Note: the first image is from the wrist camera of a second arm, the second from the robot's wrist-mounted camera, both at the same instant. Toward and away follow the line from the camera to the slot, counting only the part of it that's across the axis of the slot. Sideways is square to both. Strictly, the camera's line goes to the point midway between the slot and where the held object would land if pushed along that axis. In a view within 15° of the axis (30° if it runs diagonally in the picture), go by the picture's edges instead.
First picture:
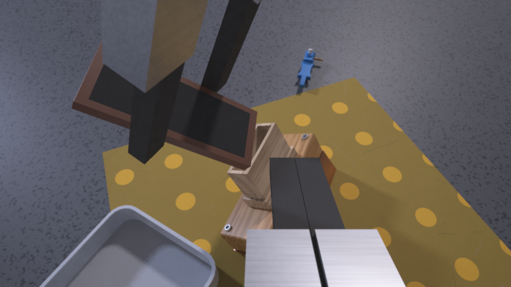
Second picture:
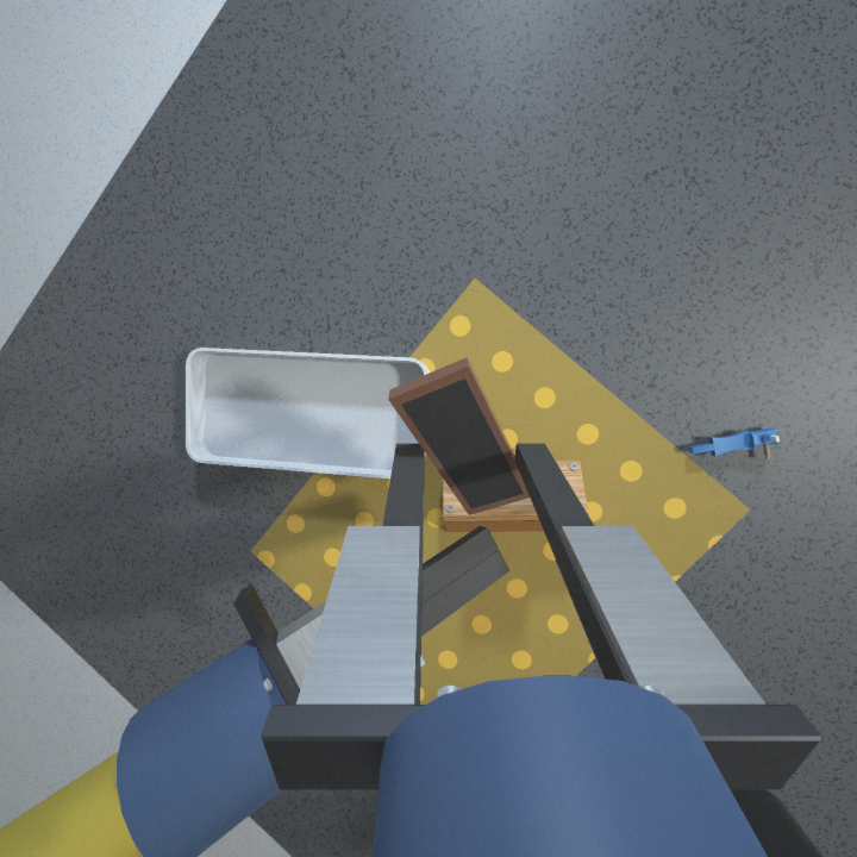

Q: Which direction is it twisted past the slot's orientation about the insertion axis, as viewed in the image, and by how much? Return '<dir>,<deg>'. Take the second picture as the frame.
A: counterclockwise,8.0

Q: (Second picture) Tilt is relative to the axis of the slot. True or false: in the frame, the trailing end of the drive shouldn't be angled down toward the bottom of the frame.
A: False

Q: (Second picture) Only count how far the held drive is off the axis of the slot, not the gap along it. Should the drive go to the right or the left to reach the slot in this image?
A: The right

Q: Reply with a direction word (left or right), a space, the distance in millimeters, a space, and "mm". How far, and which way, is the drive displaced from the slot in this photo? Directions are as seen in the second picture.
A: left 14 mm

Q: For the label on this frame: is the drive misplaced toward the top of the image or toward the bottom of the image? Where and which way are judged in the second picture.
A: Bottom

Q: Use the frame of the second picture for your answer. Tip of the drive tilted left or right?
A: Right

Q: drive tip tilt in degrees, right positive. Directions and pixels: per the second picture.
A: 19.8

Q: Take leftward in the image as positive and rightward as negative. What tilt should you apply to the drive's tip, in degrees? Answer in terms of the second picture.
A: 19.8°
